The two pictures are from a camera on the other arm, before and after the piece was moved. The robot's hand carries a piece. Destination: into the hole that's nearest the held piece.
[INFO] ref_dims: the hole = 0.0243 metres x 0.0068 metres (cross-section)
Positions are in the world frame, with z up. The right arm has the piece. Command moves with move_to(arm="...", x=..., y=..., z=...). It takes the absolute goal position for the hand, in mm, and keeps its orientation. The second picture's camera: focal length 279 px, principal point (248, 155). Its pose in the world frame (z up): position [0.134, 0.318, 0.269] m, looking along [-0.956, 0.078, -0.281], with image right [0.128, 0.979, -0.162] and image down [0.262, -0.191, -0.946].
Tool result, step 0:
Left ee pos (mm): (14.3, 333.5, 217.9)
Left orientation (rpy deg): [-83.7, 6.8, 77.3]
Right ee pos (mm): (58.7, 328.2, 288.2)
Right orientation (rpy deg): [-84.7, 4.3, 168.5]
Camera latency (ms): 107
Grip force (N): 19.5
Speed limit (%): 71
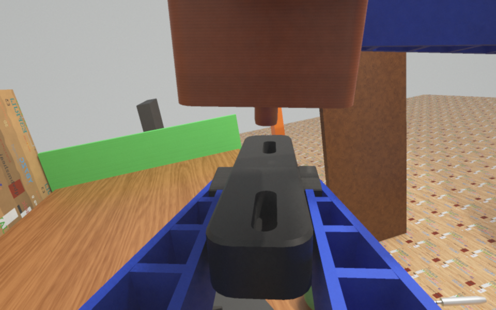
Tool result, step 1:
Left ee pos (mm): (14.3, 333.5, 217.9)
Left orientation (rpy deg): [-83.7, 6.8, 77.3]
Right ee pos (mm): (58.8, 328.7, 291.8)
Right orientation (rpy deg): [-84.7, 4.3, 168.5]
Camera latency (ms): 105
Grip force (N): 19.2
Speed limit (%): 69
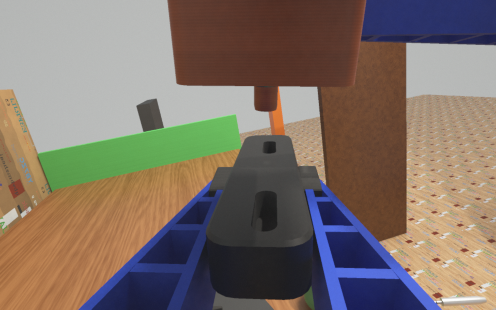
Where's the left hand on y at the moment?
333.5

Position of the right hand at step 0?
(58.7, 328.2, 288.2)

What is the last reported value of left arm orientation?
[-83.7, 6.8, 77.3]
